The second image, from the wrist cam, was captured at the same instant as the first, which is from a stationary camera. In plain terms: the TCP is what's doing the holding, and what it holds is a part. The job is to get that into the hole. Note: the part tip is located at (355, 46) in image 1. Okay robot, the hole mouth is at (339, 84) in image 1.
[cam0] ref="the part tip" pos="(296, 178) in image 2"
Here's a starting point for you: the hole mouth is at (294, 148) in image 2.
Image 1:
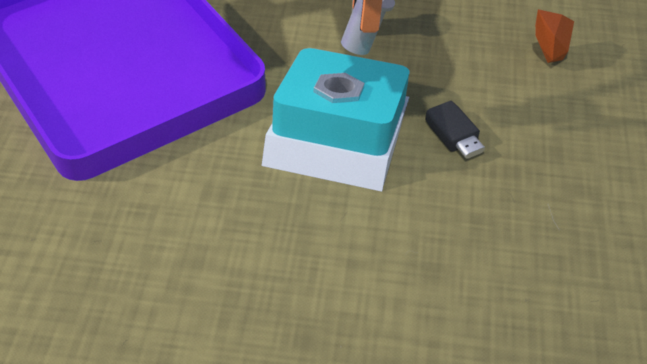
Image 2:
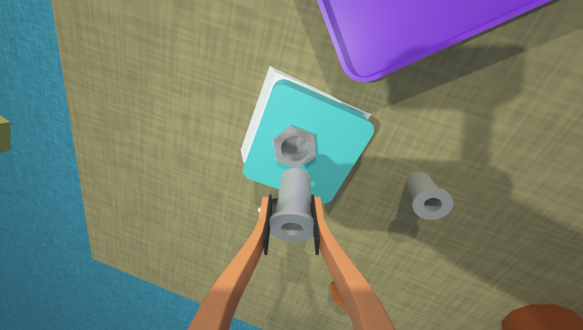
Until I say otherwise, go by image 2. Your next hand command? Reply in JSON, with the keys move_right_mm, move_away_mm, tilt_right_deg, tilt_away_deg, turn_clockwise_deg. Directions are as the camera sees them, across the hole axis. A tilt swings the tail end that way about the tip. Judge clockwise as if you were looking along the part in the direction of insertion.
{"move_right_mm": -0.1, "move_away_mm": -6.9, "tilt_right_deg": 5, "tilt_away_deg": -13, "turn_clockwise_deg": 0}
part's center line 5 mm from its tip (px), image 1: (358, 38)
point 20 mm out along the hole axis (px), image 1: (342, 53)
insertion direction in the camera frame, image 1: [-0.07, 0.80, 0.60]
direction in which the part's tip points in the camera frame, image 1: [-0.31, 0.74, 0.60]
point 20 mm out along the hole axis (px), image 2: (295, 164)
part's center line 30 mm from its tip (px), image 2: (292, 225)
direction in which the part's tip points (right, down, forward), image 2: [0.07, -0.67, 0.74]
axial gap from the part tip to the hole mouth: 24.6 mm
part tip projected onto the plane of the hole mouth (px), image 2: (295, 158)
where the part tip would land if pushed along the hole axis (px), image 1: (351, 84)
